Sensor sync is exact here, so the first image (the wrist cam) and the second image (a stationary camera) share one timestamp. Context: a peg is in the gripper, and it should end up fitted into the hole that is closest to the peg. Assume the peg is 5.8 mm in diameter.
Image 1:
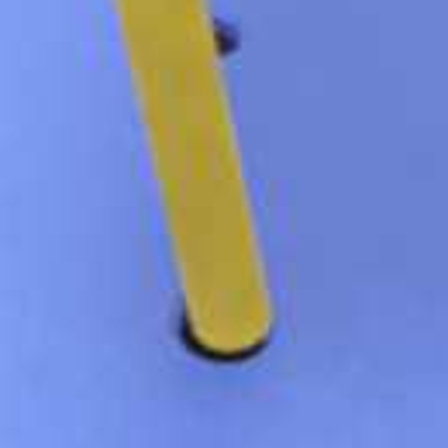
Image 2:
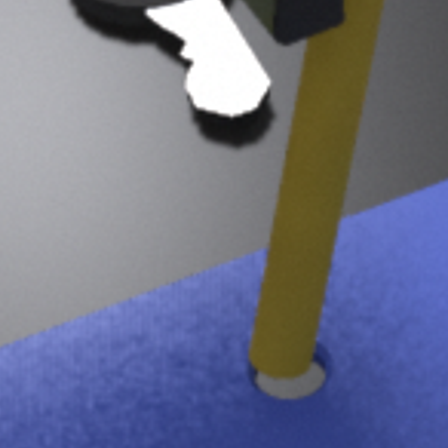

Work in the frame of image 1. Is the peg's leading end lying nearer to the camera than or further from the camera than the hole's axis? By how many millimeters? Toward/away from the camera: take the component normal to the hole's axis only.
nearer, 0.6 mm
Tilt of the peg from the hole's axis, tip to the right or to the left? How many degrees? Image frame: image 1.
right, 12°
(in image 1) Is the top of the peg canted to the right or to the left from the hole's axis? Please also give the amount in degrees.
left, 12°
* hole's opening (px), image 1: (222, 321)
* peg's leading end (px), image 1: (232, 321)
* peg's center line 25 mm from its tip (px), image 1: (170, 44)
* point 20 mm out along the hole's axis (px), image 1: (233, 102)
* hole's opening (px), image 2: (289, 366)
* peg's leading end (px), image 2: (279, 360)
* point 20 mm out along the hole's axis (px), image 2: (280, 211)
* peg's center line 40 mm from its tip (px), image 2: (347, 9)
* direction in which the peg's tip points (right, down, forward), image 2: [-0.15, 0.82, 0.55]
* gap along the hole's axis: 0.7 mm
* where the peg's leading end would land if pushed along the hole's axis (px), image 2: (279, 365)
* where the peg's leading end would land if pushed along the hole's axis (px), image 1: (232, 328)
